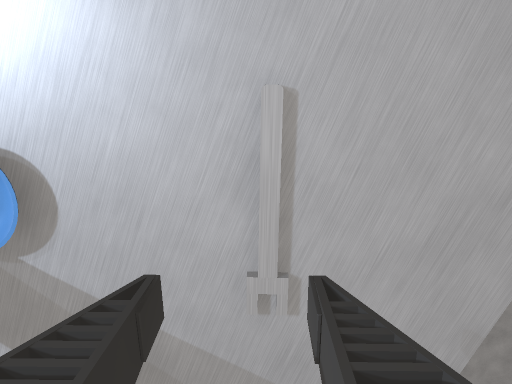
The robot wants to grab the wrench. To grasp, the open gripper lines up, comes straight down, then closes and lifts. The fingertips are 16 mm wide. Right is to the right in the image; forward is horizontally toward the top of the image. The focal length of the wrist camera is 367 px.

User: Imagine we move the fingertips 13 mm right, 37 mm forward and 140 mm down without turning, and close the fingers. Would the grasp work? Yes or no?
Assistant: No
